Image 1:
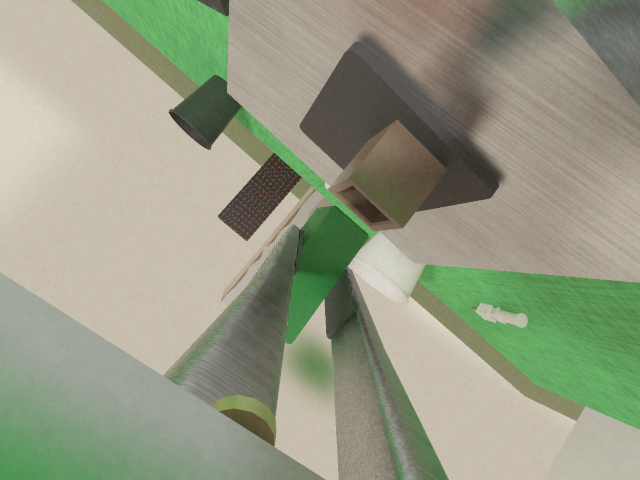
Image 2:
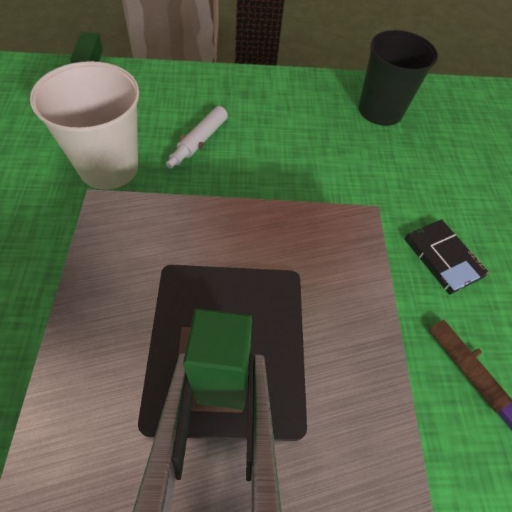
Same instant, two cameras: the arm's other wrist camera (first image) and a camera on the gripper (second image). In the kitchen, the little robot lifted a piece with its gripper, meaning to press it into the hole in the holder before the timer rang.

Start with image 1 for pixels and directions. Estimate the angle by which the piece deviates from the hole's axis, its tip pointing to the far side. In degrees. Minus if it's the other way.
-0.9

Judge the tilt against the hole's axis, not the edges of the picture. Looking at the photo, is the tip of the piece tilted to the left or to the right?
To the left.

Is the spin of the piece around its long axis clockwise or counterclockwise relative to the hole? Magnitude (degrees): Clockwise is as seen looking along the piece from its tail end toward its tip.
5.9 deg clockwise

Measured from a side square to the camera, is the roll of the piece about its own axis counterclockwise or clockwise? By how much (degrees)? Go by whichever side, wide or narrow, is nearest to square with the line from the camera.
18.1 deg clockwise

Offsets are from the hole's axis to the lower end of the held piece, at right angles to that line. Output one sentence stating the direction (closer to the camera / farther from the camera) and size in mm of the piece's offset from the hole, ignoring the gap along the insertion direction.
The piece is 12.9 mm closer to the camera.

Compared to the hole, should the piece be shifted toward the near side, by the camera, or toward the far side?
Toward the far side, 12.9 mm.

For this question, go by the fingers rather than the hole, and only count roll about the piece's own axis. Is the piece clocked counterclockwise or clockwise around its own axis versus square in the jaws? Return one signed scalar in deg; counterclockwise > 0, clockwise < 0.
-5.9

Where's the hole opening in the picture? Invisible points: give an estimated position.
(362, 207)

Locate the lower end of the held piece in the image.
(343, 219)

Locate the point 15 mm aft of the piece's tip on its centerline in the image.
(316, 256)

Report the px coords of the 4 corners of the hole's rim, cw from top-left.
(337, 194), (353, 187), (390, 221), (370, 224)

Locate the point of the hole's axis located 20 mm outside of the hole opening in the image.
(329, 248)

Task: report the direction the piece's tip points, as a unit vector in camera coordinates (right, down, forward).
[0.59, -0.79, 0.16]

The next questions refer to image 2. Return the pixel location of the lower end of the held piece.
(224, 384)

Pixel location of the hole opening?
(212, 360)

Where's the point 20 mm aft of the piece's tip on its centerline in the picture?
(221, 365)

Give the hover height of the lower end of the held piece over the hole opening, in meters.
0.0117

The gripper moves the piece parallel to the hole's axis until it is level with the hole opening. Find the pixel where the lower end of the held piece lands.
(224, 393)

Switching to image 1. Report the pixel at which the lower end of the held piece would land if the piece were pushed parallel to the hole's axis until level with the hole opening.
(364, 193)
